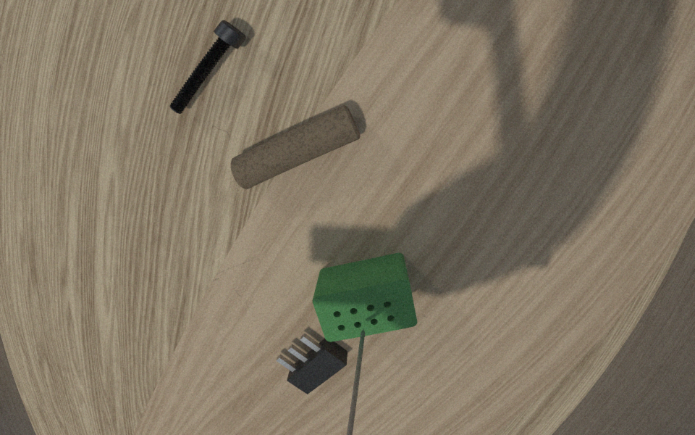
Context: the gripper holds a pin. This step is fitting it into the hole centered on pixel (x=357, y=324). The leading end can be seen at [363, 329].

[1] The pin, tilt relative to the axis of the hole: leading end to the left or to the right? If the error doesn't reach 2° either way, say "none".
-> right
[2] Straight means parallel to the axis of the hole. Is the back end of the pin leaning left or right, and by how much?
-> Left, 4°
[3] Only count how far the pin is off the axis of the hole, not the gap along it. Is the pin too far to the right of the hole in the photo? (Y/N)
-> Y
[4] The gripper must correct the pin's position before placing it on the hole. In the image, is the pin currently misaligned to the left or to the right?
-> To the right
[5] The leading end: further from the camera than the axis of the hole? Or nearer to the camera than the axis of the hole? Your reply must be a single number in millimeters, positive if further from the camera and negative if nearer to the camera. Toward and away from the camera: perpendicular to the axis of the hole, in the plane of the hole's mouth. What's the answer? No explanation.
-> -1.7
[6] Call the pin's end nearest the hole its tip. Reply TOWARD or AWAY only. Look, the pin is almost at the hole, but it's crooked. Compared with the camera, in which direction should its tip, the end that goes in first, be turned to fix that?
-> AWAY
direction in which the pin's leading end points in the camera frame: [0.11, -0.37, 0.92]
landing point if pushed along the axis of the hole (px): [363, 322]
